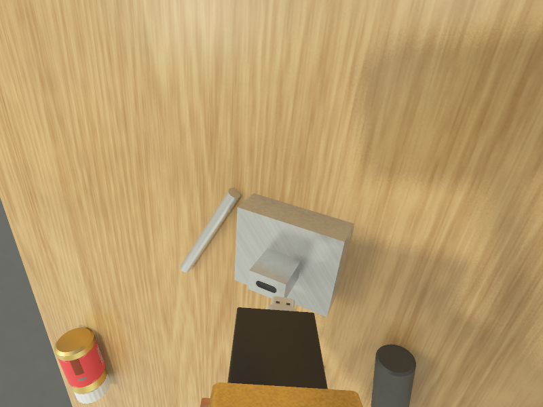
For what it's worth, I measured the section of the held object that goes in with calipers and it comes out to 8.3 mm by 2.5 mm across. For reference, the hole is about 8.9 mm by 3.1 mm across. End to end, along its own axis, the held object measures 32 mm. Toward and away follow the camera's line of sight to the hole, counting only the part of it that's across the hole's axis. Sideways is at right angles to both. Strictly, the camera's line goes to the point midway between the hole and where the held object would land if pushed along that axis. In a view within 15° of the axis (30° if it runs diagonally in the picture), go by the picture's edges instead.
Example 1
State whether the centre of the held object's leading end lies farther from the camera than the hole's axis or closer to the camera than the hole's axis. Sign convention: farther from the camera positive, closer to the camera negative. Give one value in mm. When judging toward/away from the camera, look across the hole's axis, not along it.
-6.3
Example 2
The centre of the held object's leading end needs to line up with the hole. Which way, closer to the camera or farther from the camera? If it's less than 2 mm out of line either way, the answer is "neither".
farther
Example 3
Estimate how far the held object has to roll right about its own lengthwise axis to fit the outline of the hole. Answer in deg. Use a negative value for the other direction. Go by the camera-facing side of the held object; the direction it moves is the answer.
0.6
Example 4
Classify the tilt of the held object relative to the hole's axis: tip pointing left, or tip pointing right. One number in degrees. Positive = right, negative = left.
-14.6
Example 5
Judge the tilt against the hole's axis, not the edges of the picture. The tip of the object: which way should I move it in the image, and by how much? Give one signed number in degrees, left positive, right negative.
-14.6°
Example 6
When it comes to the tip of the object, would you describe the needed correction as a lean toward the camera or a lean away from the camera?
Toward
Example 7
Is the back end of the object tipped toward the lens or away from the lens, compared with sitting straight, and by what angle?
Toward the lens, 9.5°
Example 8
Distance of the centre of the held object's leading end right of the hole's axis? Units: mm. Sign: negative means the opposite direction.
7.9
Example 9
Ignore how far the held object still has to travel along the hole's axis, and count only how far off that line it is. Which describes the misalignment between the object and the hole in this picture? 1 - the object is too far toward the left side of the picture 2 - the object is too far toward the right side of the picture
2
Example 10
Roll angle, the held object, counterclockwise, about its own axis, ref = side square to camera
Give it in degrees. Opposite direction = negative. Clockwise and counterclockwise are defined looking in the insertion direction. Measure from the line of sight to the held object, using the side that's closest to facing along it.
0.6
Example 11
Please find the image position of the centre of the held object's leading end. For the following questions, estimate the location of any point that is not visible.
x=283, y=299
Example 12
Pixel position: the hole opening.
x=266, y=286
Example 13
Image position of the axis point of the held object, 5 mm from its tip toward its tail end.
x=282, y=309
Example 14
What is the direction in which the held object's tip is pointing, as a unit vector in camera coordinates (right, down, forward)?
[0.13, -0.43, 0.89]
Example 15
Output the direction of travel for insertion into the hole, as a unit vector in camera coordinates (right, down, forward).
[0.42, -0.42, 0.80]
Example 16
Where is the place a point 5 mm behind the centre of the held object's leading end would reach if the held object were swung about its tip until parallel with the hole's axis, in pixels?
x=277, y=308
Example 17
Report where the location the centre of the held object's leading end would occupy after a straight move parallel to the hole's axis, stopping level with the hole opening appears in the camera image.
x=290, y=289
